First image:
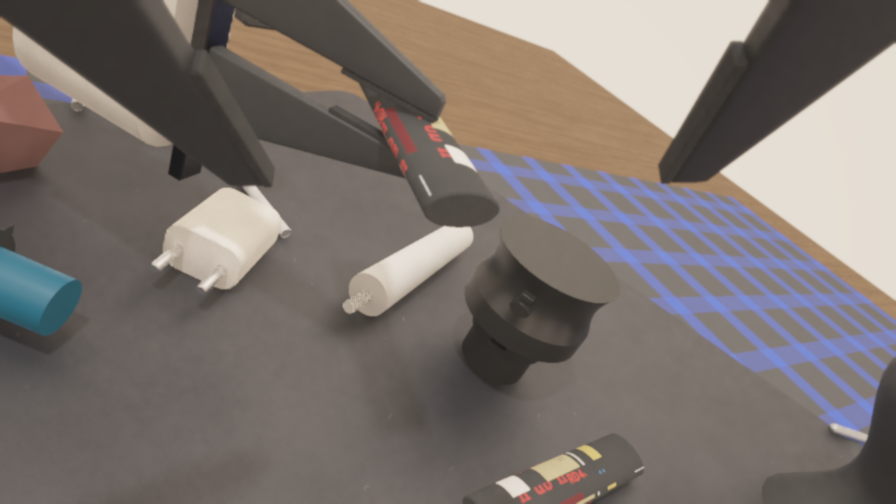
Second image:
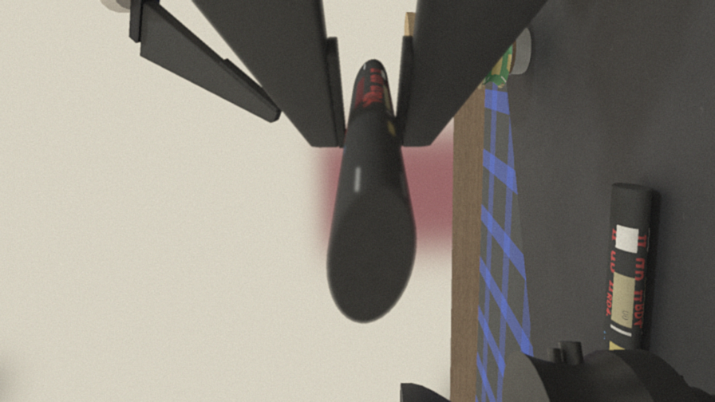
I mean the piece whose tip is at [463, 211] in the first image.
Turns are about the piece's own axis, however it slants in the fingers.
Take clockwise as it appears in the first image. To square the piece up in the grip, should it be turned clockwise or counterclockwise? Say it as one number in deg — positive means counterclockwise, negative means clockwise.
-8

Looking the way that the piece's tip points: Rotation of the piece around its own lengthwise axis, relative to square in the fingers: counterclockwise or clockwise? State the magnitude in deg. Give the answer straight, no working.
8° clockwise

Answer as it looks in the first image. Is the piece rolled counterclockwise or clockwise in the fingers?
counterclockwise

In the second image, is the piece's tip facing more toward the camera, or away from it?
away
